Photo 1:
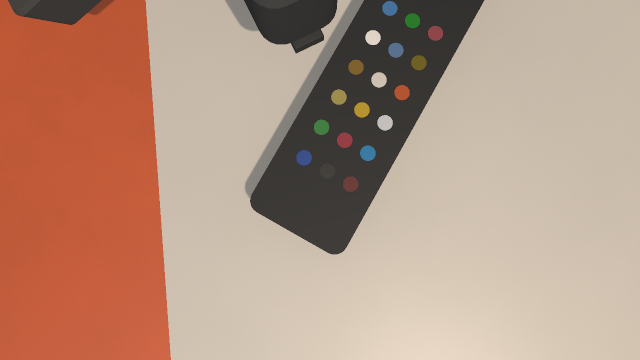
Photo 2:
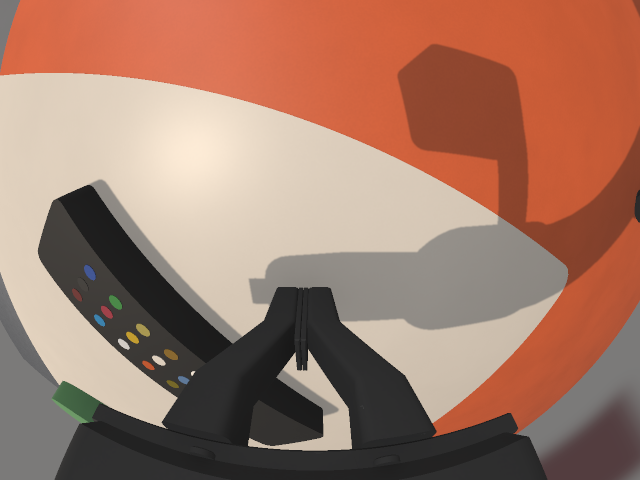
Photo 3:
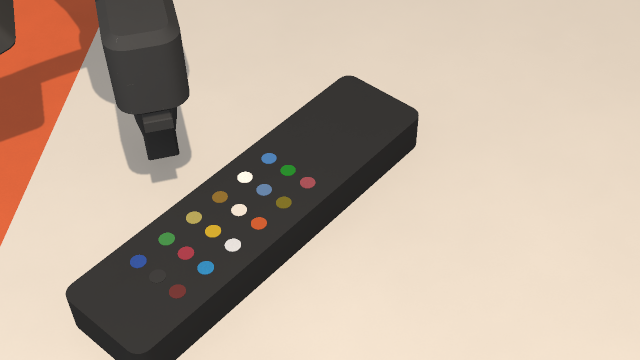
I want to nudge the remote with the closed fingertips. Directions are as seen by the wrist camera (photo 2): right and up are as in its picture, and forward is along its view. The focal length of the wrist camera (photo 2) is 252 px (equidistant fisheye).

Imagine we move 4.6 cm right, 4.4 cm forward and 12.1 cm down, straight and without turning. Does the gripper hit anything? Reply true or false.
false

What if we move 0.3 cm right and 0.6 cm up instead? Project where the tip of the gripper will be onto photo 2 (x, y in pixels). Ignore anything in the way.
(313, 287)

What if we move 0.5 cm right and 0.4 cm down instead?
(316, 314)
